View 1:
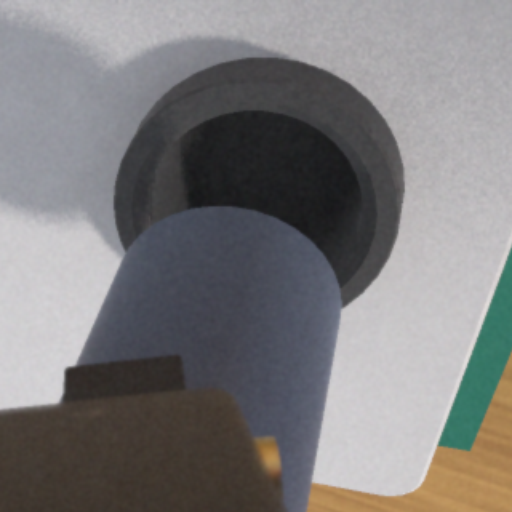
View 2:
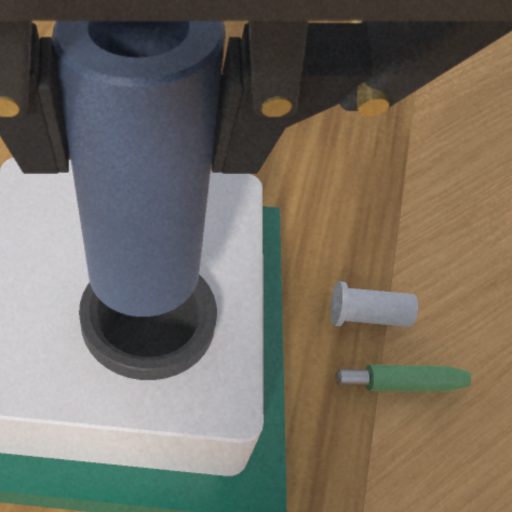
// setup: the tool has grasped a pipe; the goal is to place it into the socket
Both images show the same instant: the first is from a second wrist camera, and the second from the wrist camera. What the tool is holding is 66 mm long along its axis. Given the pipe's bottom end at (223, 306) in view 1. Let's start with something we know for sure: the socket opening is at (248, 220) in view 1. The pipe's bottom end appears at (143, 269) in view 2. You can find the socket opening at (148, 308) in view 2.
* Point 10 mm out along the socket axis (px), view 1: (235, 261)
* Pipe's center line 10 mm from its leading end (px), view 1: (208, 357)
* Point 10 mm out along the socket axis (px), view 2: (148, 287)
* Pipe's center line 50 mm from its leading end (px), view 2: (140, 107)
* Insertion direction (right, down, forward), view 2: [0.00, 0.53, 0.85]
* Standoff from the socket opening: 18.0 mm
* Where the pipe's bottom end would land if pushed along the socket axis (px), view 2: (143, 308)
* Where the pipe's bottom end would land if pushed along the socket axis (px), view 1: (249, 229)
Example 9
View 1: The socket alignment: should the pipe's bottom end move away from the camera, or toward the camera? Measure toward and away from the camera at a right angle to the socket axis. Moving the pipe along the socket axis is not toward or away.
Toward
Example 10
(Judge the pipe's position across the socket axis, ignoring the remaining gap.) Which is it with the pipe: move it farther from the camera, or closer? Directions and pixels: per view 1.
Move it closer to the camera, 1.3 mm.
